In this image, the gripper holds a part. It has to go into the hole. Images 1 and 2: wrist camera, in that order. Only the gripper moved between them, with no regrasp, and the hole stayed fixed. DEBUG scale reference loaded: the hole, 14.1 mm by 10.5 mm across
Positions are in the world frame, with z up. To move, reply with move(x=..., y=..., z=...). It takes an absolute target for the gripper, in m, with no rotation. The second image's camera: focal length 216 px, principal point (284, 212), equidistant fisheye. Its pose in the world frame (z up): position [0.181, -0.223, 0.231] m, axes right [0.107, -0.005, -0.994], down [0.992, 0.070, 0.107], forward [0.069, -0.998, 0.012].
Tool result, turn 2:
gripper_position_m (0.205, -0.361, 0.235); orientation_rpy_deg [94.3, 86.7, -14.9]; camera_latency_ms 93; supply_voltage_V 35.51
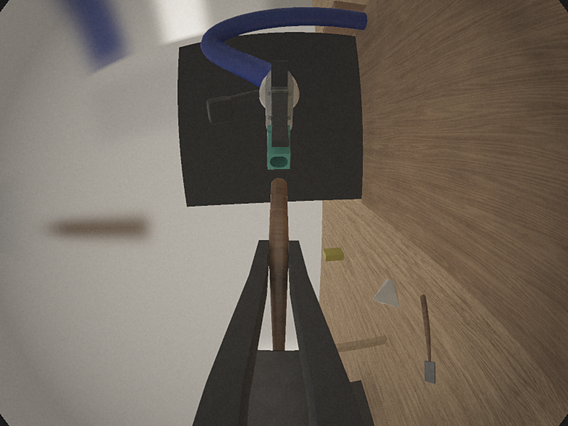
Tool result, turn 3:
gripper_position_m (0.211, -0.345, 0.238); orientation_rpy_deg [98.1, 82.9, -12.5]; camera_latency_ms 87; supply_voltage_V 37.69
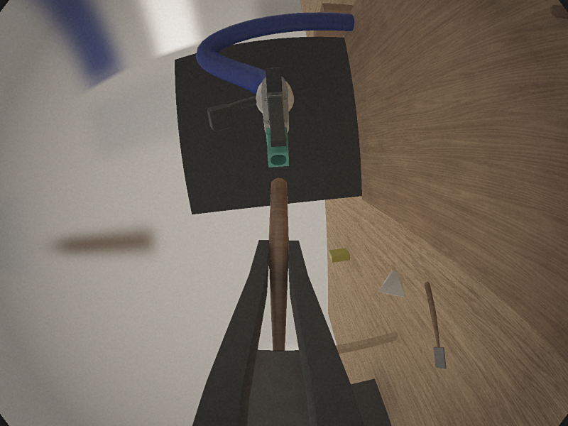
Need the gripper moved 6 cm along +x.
move(x=0.271, y=-0.345, z=0.238)
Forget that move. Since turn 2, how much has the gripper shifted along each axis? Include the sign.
(0.006, 0.016, 0.003)
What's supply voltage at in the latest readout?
37.69 V
